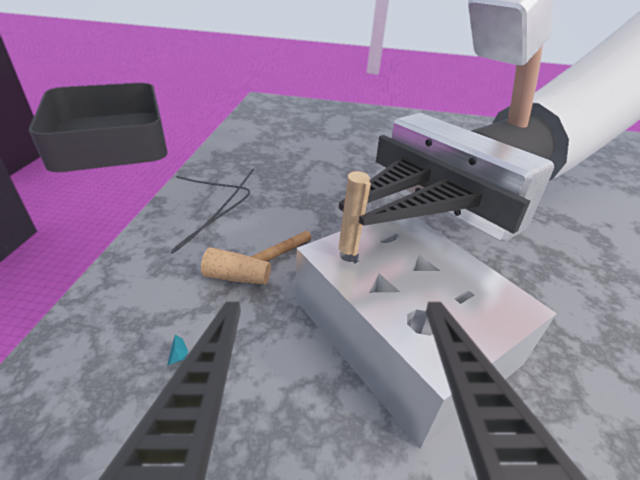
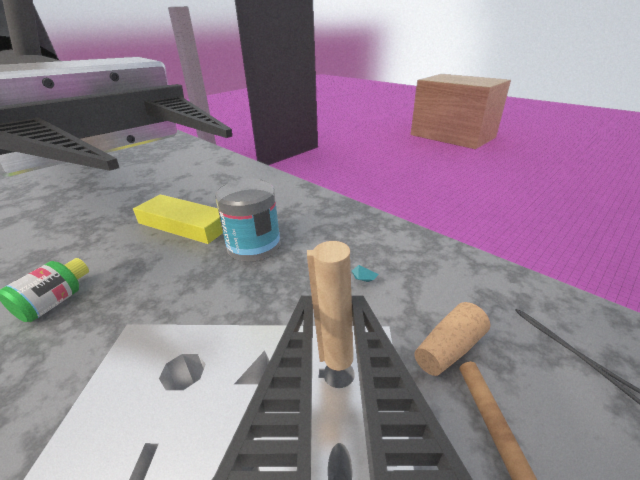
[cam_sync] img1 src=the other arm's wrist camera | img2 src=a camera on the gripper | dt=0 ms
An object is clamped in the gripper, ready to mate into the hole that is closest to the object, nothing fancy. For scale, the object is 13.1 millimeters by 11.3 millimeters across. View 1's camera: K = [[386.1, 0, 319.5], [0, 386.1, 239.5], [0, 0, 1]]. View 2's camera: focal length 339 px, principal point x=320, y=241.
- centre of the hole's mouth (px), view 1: x=349, y=255
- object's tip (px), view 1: x=347, y=248
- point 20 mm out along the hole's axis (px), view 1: x=352, y=229
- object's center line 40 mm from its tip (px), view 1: x=356, y=193
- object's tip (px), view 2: x=338, y=357
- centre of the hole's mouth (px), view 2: x=338, y=373
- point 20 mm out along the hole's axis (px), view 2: x=339, y=339
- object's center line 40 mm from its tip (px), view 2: x=333, y=276
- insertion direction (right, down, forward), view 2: [0.03, 0.83, 0.56]
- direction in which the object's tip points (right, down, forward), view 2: [0.08, 0.83, 0.55]
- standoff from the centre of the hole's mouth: 6.8 mm
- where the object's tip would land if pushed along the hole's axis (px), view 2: x=338, y=368
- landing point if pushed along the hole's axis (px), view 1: x=346, y=256
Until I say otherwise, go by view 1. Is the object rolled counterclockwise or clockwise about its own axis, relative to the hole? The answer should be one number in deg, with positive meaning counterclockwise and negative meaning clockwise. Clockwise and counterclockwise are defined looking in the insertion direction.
+3
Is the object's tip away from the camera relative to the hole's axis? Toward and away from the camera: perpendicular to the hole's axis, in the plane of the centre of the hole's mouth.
no
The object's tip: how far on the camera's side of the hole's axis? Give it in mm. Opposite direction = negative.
+1.5
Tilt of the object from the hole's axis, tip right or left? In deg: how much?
left, 1°
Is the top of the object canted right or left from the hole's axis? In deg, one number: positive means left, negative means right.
-1
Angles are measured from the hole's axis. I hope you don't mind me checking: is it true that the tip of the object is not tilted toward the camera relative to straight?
Yes
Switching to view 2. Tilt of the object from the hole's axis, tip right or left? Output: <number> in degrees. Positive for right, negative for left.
+3
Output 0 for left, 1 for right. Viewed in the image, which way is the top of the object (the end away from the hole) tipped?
0
